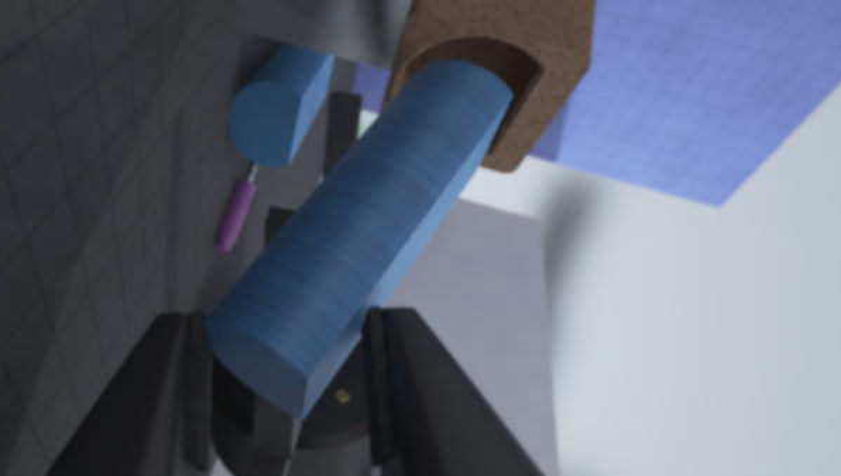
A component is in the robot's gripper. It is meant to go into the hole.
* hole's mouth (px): x=468, y=103
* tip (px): x=459, y=121
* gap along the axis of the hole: 6 mm
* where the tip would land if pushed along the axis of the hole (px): x=463, y=100
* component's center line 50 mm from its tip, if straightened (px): x=415, y=325
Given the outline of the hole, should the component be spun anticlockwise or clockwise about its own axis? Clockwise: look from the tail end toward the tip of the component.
clockwise
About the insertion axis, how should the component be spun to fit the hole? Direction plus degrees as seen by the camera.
CW 4°
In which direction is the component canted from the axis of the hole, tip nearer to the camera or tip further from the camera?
further
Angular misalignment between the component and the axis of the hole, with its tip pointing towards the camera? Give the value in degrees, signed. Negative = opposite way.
-5
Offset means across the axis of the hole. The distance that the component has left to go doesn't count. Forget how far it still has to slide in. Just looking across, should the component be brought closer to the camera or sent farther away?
farther away
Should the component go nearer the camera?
No
